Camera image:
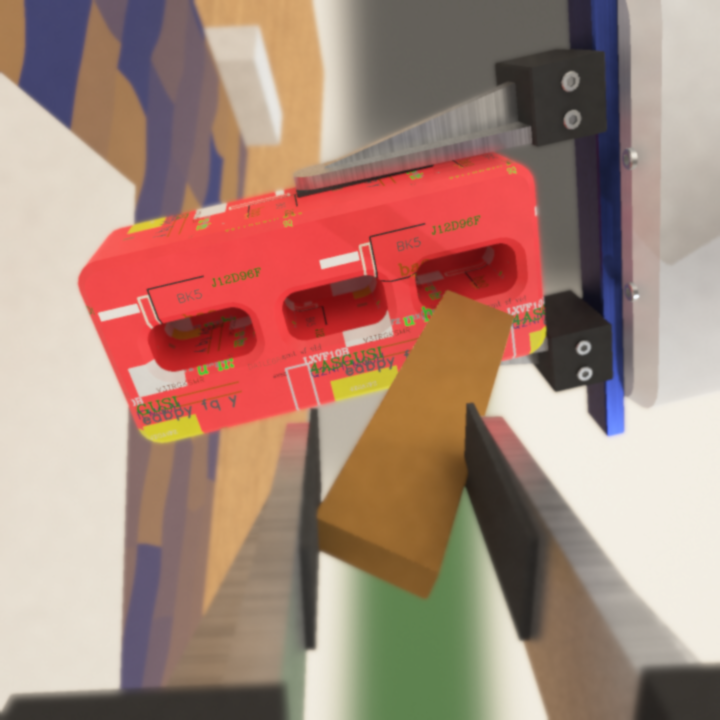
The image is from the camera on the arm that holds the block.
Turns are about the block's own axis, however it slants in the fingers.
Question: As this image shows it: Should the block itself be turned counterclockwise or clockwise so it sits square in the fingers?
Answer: Counterclockwise

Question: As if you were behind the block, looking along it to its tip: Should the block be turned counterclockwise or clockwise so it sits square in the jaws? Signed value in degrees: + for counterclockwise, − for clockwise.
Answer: +17

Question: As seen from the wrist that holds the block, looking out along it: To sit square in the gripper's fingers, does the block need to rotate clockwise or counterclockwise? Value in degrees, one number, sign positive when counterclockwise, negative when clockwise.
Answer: +17
